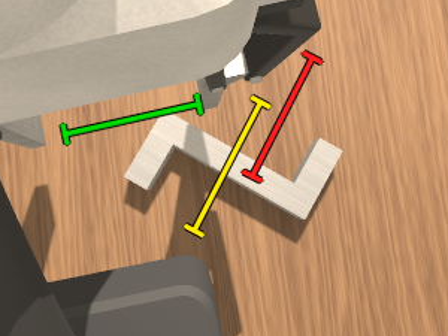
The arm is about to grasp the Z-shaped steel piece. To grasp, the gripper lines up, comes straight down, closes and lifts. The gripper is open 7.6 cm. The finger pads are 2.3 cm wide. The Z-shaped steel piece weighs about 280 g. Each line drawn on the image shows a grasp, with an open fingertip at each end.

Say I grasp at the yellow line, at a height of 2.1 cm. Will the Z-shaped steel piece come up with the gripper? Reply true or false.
false
